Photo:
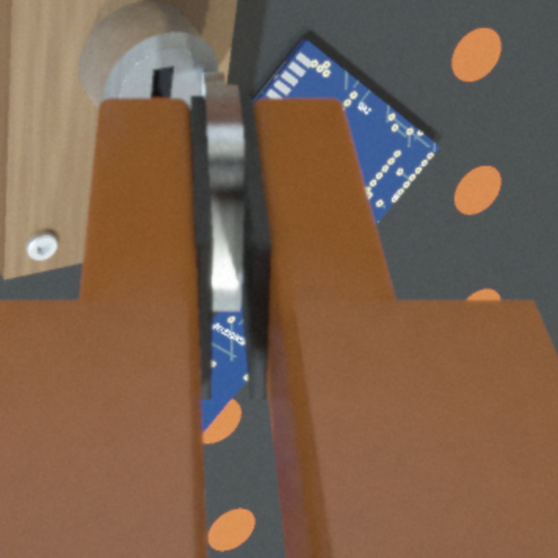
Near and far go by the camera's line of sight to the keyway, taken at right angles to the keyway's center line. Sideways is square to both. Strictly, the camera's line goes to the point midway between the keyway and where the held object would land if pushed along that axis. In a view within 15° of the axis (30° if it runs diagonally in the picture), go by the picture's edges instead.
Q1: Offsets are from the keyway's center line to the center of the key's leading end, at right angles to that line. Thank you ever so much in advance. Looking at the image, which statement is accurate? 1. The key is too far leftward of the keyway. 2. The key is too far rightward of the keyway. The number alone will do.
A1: 2
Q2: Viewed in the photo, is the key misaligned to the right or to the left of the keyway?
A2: Right
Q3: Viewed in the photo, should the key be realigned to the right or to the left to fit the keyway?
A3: Left
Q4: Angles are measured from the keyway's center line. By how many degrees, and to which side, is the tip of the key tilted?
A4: 13° to the right
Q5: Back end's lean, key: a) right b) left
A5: b
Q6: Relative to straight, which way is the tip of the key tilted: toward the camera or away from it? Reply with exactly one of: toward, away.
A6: away
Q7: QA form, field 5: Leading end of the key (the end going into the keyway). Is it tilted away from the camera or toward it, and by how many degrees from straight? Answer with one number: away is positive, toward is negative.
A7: 24°
